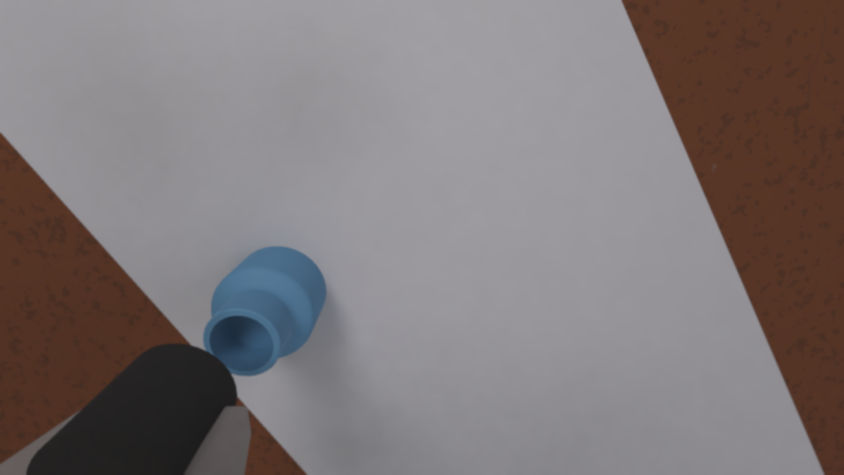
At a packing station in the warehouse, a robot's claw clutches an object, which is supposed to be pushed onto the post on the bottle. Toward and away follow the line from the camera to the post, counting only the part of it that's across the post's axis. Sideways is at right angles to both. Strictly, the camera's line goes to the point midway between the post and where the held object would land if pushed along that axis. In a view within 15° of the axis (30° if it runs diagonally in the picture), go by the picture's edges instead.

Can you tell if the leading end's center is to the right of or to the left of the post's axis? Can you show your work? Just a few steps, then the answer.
Leading end at (182, 390), post at (241, 344)
Gap along the axis ≈ 24.7 mm
Pushed straight on, it lands at (223, 340)
Its miss has a component of 17.0 px to the left
Scale that way ≈ 3.23 px/mm
Offset = 17.0 / 3.23 = 5.3 mm
So: Left

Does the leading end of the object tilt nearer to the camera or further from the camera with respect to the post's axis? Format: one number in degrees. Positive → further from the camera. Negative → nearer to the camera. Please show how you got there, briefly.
Leading end at (182, 390)
20 mm back along its center line: (138, 448)
If it were straight, that would be at (134, 449)
The difference has a component of 3.0 px nearer to the camera
At about 3.61 px/mm, that's 3.0 / 3.61 = 0.8 mm
Its back end leans asin(0.8 / 20) = 2° that way, so its leading end points further from the camera
So: 2

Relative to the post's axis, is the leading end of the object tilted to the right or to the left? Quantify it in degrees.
Left, 1 degree

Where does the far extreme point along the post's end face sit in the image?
(222, 369)

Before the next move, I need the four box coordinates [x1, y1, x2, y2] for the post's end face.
[204, 310, 278, 375]

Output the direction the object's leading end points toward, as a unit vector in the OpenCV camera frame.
[-0.04, -0.28, 0.96]

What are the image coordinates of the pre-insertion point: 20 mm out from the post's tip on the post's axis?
(213, 383)

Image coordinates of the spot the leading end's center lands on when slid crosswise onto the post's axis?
(205, 395)
